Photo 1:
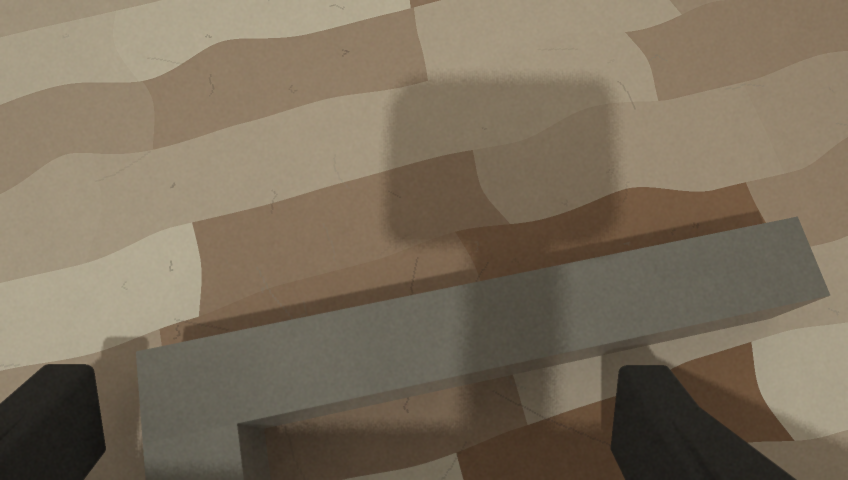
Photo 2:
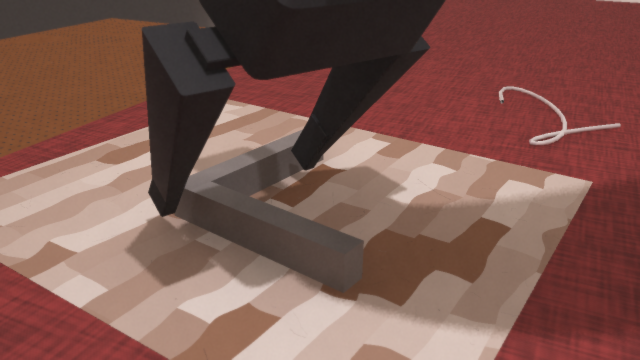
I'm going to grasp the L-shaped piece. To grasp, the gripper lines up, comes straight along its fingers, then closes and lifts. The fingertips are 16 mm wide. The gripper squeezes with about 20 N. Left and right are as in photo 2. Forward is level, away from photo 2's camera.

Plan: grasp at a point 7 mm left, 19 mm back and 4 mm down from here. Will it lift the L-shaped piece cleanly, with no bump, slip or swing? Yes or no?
Yes
